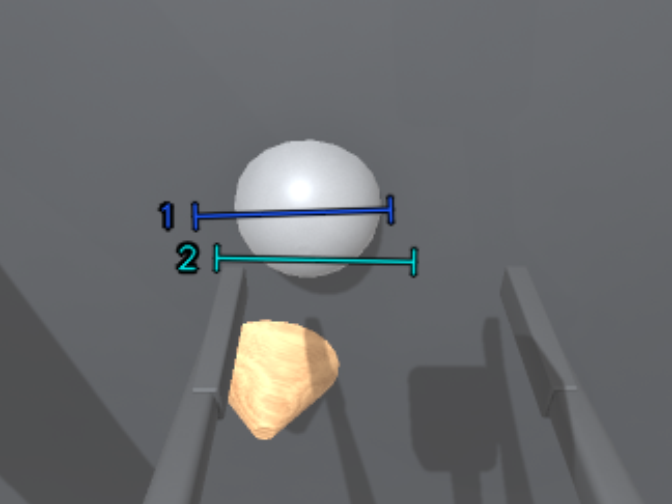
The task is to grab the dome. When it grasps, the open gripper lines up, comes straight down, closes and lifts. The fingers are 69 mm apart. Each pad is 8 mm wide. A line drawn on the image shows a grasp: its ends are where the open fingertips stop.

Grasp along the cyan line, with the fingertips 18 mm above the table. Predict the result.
It slips out of the fingers as they lift.
